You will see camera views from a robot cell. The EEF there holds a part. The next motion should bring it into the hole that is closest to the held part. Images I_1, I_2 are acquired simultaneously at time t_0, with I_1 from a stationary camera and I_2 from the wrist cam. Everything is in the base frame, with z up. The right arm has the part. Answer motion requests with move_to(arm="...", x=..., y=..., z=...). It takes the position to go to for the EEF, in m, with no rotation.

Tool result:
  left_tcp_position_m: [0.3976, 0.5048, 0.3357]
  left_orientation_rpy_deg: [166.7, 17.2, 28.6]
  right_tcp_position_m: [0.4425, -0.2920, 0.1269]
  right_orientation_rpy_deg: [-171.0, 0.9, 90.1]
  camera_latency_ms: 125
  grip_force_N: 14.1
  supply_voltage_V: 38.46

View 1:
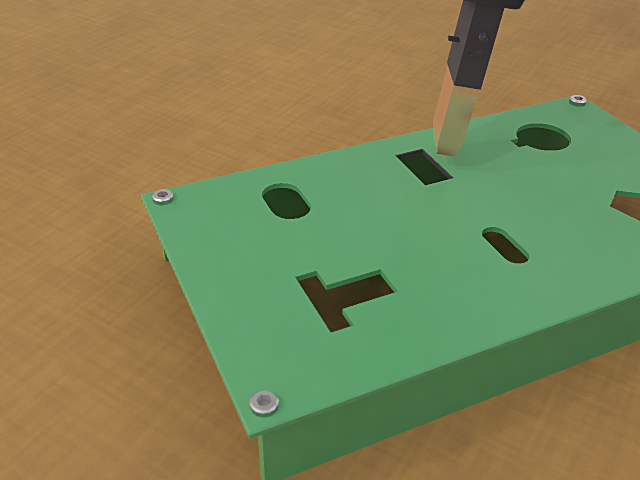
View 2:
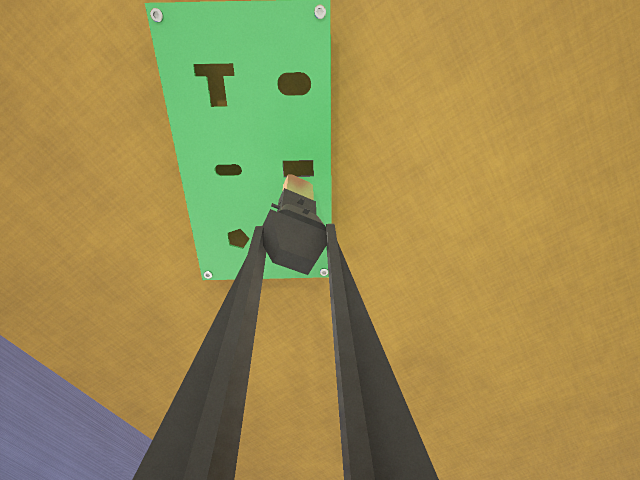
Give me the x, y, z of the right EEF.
[0.4425, -0.2920, 0.1269]

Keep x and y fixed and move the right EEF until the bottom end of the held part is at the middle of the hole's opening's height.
move_to(arm="right", x=0.4425, y=-0.2920, z=0.1213)

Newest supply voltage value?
38.46 V
